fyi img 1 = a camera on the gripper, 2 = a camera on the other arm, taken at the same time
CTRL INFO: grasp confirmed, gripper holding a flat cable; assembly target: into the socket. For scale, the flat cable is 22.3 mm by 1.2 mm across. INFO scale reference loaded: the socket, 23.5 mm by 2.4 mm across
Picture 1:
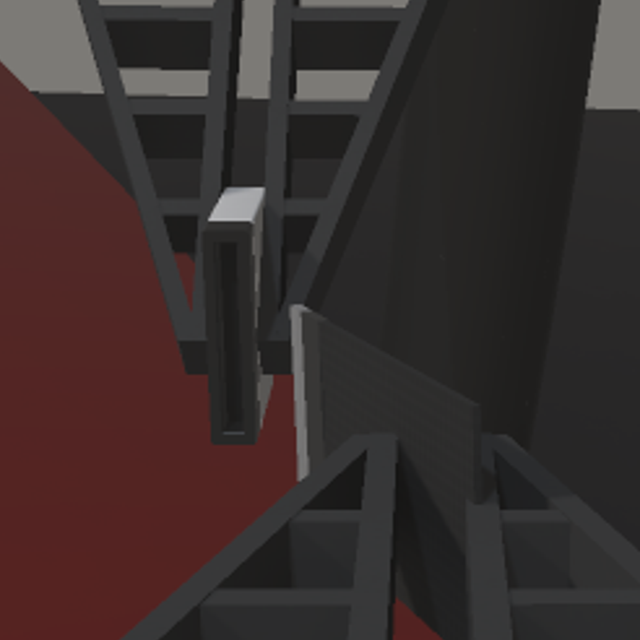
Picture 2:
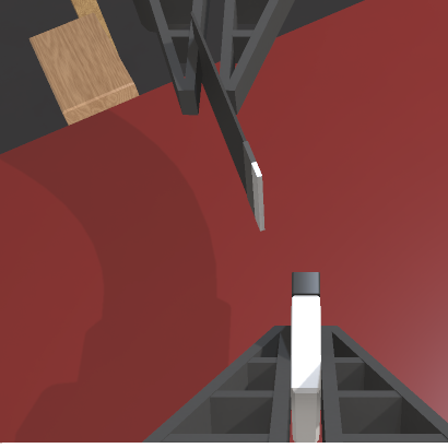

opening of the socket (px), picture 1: (229, 340)
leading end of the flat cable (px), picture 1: (300, 408)
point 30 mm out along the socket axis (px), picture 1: (199, 421)
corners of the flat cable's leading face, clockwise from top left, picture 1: (290, 305), (300, 304), (310, 509), (299, 510)
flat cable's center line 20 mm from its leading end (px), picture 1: (359, 452)
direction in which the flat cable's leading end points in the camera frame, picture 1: [-0.37, -0.23, 0.90]
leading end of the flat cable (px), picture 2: (261, 205)
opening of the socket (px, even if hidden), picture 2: (305, 306)
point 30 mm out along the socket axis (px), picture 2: (305, 196)
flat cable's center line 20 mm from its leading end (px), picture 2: (234, 138)
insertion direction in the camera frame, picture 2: [0.00, 0.87, -0.49]
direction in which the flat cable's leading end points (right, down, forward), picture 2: [0.35, 0.86, -0.37]
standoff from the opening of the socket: 27.1 mm
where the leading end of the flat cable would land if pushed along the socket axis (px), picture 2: (257, 305)
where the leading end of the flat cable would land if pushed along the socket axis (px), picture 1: (315, 337)

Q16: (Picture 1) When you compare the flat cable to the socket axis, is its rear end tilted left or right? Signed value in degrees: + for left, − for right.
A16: -18

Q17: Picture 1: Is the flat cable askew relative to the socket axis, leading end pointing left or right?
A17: left

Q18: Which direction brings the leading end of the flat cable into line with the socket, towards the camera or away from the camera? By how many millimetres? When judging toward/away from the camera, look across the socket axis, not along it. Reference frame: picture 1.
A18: 3.5 mm away

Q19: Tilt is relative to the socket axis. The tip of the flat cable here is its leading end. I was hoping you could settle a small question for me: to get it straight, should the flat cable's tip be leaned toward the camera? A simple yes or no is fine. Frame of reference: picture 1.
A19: Yes

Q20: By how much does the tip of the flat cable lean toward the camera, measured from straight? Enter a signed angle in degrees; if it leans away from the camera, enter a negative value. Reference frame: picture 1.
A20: -12°
